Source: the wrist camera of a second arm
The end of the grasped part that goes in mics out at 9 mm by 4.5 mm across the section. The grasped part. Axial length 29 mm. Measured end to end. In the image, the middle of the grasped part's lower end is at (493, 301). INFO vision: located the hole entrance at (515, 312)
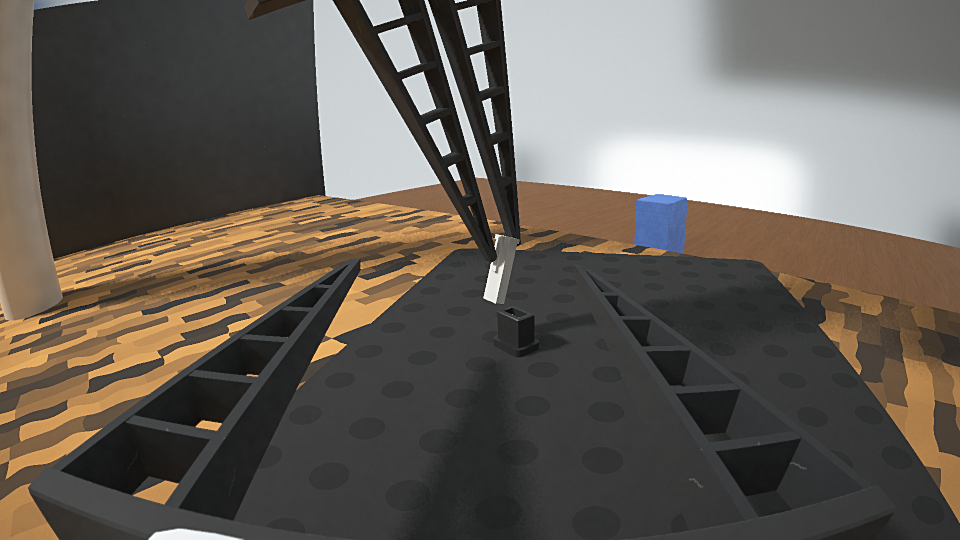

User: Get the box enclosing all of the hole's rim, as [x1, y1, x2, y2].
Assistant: [503, 307, 527, 317]
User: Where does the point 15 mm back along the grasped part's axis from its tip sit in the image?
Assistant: (500, 267)
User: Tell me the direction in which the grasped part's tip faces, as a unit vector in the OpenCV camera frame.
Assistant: [-0.21, 0.97, 0.10]
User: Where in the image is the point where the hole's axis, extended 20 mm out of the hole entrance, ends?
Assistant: (514, 266)
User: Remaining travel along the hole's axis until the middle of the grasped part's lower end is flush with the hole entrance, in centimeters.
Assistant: 0.09 cm
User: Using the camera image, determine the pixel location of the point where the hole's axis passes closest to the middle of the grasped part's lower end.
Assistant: (515, 310)
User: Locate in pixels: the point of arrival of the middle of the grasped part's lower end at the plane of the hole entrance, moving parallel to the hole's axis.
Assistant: (493, 303)
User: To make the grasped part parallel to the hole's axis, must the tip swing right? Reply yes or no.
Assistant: Yes
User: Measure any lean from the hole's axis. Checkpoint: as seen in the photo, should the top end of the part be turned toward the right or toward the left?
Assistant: left
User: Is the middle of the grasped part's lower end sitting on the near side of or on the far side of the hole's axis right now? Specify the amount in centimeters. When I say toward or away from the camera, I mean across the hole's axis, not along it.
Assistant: 1.02 cm to the far side
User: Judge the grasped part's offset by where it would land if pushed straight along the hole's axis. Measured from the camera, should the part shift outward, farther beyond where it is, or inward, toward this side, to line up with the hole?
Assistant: Inward
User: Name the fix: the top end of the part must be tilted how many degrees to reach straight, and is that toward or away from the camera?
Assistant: 13 degrees toward the camera
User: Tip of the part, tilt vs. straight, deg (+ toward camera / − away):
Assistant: 13°
